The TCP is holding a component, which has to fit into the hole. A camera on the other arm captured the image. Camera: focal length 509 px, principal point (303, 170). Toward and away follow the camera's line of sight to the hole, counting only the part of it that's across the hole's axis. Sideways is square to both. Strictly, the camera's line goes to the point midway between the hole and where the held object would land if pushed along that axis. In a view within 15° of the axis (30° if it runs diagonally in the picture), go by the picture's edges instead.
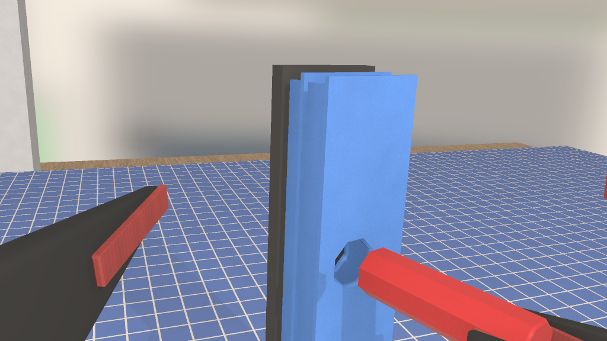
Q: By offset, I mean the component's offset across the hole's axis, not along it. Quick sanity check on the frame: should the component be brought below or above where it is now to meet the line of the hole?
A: Below
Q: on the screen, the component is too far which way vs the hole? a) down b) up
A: b
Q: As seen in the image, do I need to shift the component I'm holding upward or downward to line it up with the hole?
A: downward
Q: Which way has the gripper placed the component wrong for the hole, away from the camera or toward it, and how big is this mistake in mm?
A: Away from the camera, 3.9 mm.
